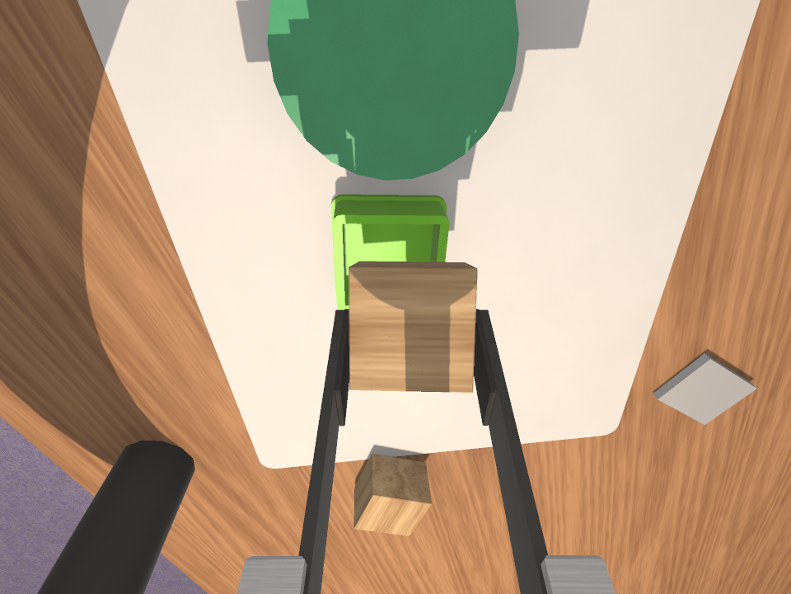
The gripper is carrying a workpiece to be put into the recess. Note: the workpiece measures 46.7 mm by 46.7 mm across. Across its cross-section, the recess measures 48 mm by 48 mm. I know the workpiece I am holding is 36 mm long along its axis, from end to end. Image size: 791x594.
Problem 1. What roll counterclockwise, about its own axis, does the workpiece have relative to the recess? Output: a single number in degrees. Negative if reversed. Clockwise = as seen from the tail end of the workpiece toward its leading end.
+1
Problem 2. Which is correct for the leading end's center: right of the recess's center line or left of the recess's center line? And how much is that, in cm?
right, 0.69 cm
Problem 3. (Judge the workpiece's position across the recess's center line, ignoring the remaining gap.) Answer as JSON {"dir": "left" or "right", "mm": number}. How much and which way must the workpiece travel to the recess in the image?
{"dir": "left", "mm": 6.9}
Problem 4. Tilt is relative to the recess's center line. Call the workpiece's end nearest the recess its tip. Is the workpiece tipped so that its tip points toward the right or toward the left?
Its tip points toward the right.
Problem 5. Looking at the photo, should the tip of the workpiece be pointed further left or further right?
It should be pointed further left.
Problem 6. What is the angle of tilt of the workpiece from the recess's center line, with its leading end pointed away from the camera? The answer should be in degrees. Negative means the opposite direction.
+26
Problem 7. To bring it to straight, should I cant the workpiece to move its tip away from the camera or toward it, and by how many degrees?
Tip toward the camera, 26°
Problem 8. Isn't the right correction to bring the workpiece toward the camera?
Yes
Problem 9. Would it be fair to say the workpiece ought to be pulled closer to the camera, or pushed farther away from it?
pulled
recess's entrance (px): [390, 267]
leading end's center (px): [411, 313]
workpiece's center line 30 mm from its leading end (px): [411, 327]
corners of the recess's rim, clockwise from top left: [342, 223], [440, 224], [432, 304], [345, 305]
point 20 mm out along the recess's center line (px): [392, 287]
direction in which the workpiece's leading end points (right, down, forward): [0.03, -0.14, 0.99]
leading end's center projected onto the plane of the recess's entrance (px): [404, 272]
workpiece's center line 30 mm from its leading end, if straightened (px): [418, 357]
